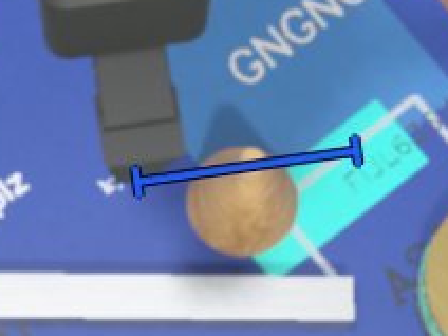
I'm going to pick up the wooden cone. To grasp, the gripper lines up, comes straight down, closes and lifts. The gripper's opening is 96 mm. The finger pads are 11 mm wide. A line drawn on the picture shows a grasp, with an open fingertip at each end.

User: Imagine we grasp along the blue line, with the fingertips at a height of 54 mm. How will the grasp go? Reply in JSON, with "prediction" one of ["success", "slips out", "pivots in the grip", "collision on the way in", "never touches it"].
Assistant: {"prediction": "success"}
